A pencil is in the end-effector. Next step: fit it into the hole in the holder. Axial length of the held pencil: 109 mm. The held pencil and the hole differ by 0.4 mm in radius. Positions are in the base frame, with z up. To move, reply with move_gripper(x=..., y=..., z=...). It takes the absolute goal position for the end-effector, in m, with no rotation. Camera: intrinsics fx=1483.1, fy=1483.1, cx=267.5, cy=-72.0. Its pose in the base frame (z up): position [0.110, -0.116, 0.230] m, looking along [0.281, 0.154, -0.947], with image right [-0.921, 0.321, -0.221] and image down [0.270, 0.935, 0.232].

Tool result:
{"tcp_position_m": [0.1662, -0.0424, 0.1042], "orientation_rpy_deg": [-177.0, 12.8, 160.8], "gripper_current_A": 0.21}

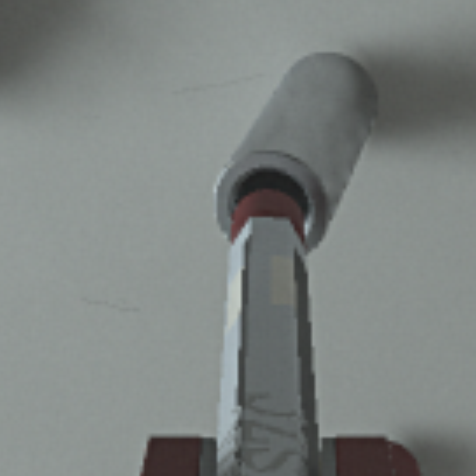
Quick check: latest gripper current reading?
0.21 A
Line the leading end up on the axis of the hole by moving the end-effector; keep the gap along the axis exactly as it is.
move_gripper(x=0.1660, y=-0.0434, z=0.1042)
